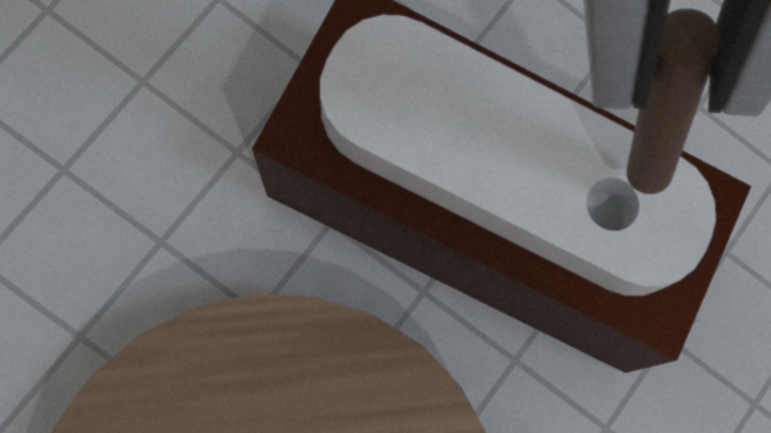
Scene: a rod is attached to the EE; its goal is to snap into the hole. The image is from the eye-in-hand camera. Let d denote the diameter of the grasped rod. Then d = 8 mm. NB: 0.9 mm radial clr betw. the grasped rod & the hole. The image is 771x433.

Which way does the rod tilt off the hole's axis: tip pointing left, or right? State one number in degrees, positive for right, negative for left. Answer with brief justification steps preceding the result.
Tip at (649, 172)
30 mm back along its center line: (671, 96)
If it were straight, that would be at (717, 112)
The difference has a component of 43.9 px left
At about 6.89 px/mm, that's 43.9 / 6.89 = 6.4 mm
Its rear end leans asin(6.4 / 30) = 12° that way, so its tip points right
Answer: 12
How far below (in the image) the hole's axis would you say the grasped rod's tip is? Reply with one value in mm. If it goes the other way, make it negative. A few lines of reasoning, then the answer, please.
Tip at (649, 172), hole at (613, 204)
Gap along the axis ≈ 9.7 mm
Pushed straight in, it lands at (632, 187)
Its miss has a component of 18.1 px toward the top of the picture
Scale that way ≈ 5.43 px/mm
Offset = 18.1 / 5.43 = 3.3 mm
Answer: -3.3
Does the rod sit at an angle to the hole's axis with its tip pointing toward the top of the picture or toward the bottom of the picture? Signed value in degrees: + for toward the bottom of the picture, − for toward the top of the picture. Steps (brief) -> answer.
Tip at (649, 172)
30 mm back along its center line: (671, 96)
If it were straight, that would be at (717, 112)
The difference has a component of 15.7 px toward the top of the picture
At about 6.9 px/mm, that's 15.7 / 6.9 = 2.3 mm
Its rear end leans asin(2.3 / 30) = 4° that way, so its tip points toward the bottom of the picture
Answer: 4
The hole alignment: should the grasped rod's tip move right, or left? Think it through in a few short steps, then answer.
Tip at (649, 172), hole at (613, 204)
Gap along the axis ≈ 9.7 mm
Pushed straight in, it lands at (632, 187)
Its miss has a component of 20.2 px right
Scale that way ≈ 5.41 px/mm
Offset = 20.2 / 5.41 = 3.7 mm
Answer: Left
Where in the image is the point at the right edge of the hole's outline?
(639, 205)
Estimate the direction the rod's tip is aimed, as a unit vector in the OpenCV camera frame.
[0.05, 0.23, 0.97]
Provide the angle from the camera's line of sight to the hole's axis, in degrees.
21°
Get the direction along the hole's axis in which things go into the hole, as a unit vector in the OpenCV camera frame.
[-0.16, 0.15, 0.97]
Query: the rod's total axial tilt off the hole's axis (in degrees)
13°
